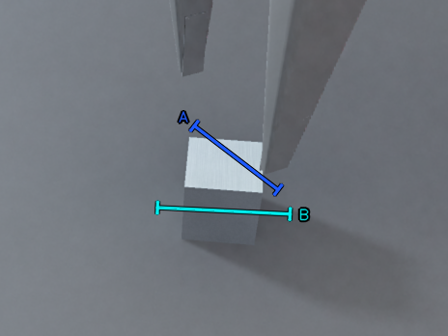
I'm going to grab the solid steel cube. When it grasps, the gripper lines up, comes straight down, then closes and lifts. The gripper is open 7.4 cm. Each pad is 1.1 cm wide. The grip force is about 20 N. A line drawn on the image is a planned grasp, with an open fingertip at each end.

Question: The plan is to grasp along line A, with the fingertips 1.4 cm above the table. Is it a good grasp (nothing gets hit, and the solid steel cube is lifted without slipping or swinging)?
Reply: No.
